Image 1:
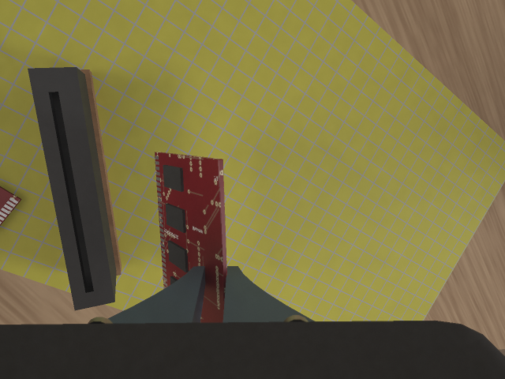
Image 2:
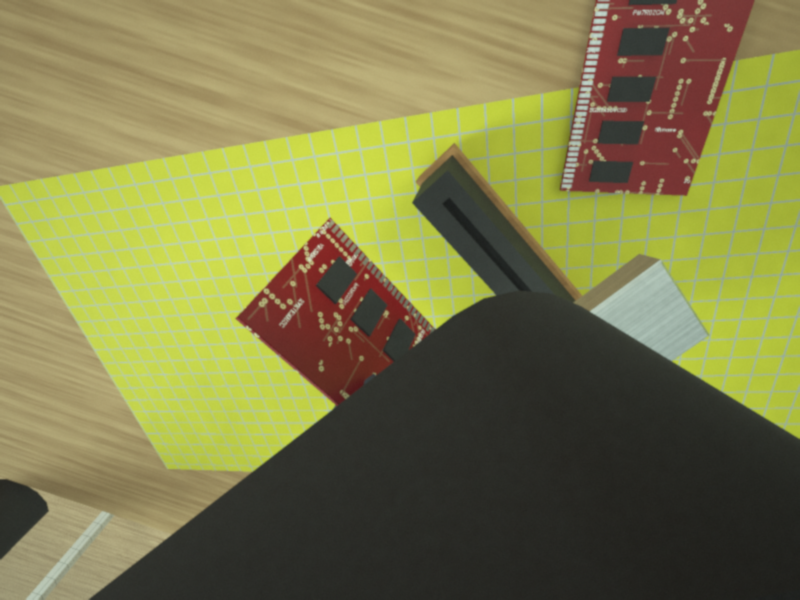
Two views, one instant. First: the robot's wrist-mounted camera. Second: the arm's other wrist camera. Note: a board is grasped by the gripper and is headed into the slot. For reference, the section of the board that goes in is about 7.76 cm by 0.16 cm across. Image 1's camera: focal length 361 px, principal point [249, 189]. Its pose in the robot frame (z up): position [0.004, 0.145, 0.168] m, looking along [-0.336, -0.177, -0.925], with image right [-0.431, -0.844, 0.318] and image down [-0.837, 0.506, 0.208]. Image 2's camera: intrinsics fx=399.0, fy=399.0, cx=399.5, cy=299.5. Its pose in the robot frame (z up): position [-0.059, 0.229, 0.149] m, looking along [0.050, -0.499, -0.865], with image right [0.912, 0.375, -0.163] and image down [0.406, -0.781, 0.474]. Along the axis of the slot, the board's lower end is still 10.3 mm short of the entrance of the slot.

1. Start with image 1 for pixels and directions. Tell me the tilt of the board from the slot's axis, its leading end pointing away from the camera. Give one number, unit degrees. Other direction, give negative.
5

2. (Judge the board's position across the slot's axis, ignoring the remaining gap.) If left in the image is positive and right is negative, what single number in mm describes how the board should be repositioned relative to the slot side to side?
+34 mm

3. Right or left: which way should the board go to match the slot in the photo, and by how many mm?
Left, 34 mm

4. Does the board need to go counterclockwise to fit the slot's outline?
Yes

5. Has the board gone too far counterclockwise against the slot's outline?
No

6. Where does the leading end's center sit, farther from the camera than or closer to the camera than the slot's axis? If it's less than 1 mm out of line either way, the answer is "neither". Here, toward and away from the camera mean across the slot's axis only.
farther

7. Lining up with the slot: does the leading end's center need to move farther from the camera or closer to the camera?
closer

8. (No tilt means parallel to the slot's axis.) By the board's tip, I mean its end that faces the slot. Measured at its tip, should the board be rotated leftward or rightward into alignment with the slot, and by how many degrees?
Rightward, 17°

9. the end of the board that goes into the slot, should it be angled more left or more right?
right
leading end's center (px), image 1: [162, 250]
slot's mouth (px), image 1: [72, 198]
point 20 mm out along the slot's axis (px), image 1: [64, 212]
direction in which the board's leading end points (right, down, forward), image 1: [-0.58, -0.13, 0.80]
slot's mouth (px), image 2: [520, 285]
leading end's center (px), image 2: [408, 302]
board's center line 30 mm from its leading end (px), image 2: [375, 368]
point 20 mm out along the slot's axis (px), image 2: [526, 314]
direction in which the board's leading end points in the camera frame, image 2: [0.34, -0.64, 0.69]
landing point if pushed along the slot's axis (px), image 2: [412, 289]
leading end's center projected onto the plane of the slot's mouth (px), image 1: [160, 241]

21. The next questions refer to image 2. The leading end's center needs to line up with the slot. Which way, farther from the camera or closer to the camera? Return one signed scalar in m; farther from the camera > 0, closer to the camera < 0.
-0.003

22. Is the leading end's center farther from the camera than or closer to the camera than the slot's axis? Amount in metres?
farther, 0.003 m
